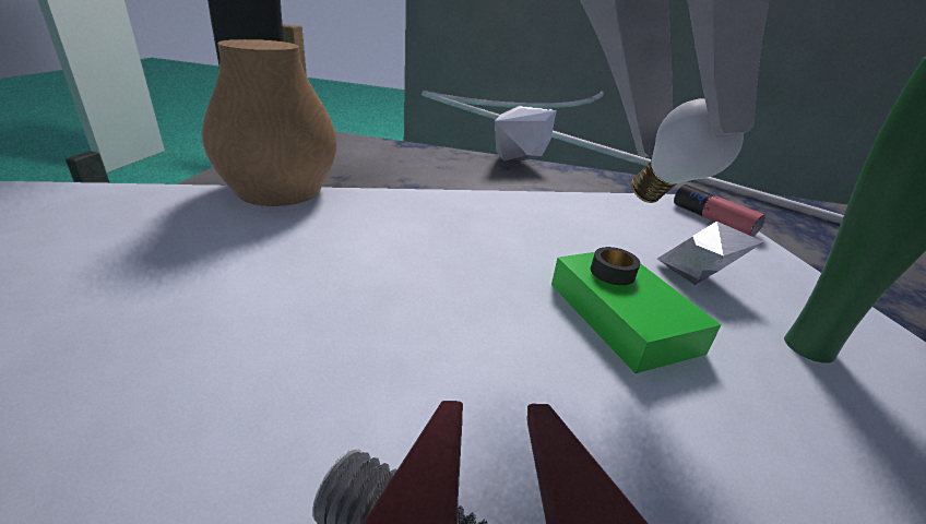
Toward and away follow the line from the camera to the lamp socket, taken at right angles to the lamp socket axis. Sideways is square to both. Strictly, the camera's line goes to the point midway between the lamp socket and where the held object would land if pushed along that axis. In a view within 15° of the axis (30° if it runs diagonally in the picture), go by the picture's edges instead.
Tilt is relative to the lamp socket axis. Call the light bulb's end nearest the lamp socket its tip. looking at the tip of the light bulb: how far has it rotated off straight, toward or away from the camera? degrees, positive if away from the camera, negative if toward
+22°

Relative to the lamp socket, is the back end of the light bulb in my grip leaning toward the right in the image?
Yes

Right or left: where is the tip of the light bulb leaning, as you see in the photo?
left

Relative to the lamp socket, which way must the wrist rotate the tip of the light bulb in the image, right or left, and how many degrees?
Right, 23 degrees

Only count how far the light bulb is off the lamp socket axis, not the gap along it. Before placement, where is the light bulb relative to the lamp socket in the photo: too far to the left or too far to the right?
It's too far to the right.

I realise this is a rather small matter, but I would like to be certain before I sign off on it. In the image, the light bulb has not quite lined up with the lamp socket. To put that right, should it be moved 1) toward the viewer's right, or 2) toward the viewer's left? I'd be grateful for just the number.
2

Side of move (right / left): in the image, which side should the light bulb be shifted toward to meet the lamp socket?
Left

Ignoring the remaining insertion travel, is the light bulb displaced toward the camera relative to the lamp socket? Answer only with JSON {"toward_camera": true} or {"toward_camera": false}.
{"toward_camera": true}

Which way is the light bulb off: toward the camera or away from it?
Toward the camera, 4 mm.
